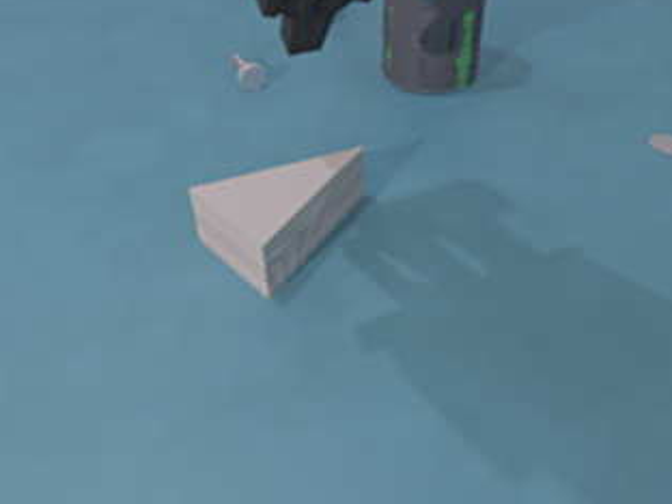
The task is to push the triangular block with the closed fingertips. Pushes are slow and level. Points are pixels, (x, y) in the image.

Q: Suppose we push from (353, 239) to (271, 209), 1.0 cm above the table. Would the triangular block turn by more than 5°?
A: Yes
